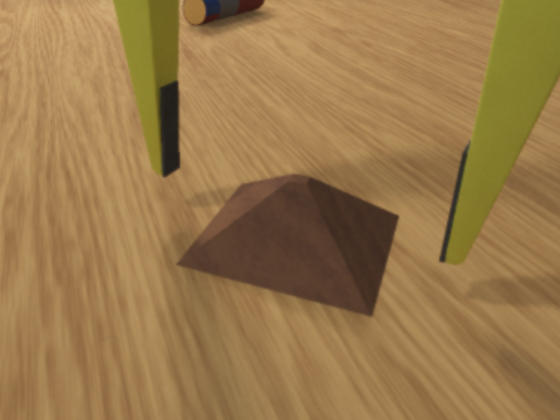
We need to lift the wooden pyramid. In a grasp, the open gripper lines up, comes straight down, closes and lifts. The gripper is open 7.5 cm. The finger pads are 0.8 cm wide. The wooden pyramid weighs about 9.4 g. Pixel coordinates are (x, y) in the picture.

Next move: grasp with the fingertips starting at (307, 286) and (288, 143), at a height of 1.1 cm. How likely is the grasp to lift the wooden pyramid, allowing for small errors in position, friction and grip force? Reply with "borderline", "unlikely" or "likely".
unlikely
